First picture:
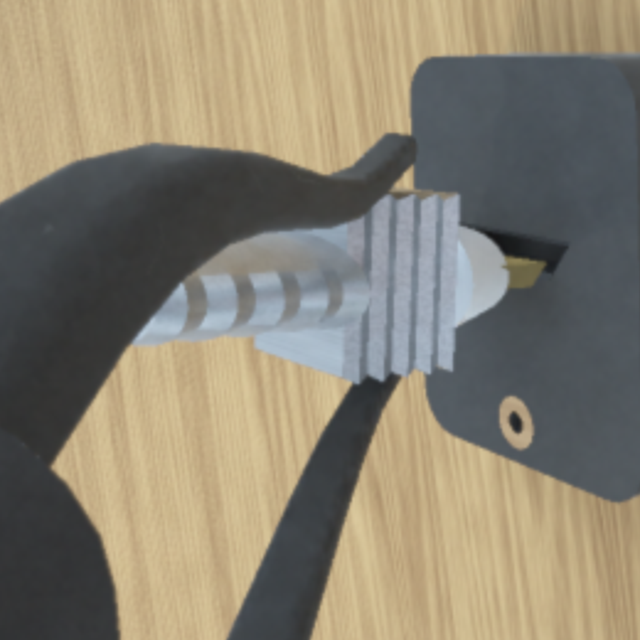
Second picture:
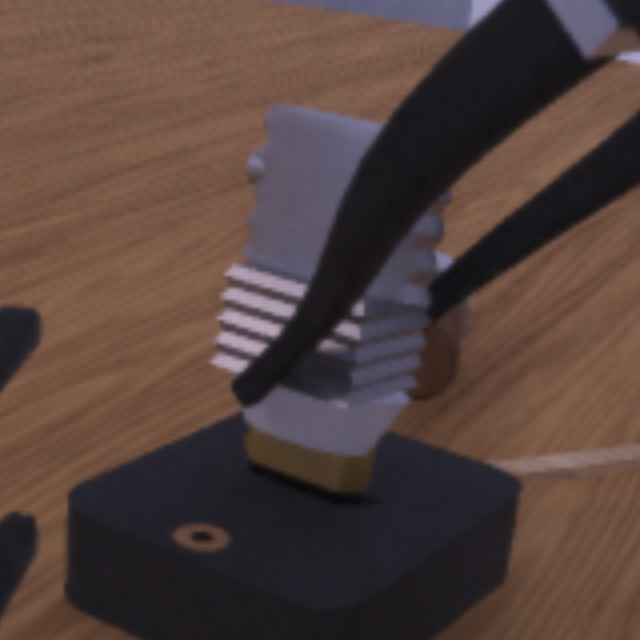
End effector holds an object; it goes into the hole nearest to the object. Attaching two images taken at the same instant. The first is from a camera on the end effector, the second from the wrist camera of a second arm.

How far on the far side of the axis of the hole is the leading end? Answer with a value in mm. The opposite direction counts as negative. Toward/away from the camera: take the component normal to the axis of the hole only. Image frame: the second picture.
-2.0
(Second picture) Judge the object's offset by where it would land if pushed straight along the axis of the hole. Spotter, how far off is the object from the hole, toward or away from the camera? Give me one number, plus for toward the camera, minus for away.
+2.0 mm
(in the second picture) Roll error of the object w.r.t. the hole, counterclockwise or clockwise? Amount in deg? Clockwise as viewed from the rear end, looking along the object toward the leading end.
2 deg counterclockwise
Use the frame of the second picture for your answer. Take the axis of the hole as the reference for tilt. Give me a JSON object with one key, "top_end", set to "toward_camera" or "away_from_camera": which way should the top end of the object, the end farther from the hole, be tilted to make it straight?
{"top_end": "toward_camera"}
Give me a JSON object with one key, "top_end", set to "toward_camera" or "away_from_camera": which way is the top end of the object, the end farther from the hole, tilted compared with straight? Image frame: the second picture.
{"top_end": "away_from_camera"}
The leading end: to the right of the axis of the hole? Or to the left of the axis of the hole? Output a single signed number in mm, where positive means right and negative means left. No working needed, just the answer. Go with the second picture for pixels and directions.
-1.2
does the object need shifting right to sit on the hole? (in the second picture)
yes
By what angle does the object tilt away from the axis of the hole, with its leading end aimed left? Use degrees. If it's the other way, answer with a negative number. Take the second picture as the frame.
4
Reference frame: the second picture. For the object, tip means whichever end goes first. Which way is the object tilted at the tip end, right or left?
Left
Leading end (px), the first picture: (497, 267)
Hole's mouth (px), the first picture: (509, 251)
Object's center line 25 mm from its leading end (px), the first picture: (367, 274)
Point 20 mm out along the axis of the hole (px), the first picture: (408, 271)
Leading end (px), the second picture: (298, 473)
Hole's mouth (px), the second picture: (303, 482)
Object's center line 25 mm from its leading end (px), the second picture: (322, 340)
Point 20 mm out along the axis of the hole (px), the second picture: (314, 380)
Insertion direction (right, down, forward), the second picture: [-0.11, 0.93, 0.34]
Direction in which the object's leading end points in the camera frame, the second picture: [-0.18, 0.95, 0.24]
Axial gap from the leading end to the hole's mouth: 2.6 mm
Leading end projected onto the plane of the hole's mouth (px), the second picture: (296, 486)
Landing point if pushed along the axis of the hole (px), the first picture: (509, 264)
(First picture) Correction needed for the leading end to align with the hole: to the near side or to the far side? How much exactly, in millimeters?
0.6 mm to the near side
